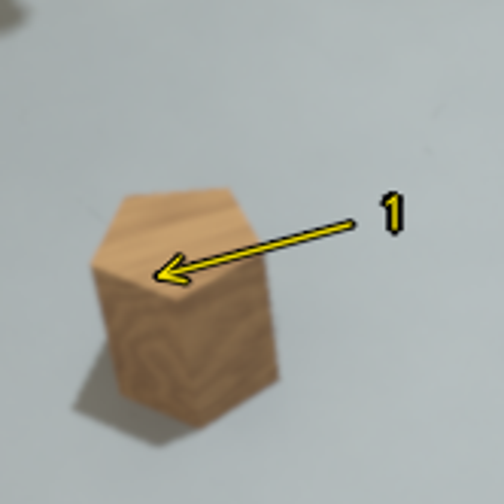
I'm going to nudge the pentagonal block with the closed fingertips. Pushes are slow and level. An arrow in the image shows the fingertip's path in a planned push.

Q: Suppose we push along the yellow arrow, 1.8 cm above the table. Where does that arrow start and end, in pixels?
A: From [350, 224] to [159, 276]

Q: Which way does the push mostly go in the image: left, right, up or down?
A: left

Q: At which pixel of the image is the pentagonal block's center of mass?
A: [189, 306]

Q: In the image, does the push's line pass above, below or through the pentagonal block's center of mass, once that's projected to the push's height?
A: Above it

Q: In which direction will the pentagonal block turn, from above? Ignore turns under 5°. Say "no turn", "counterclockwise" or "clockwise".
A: counterclockwise
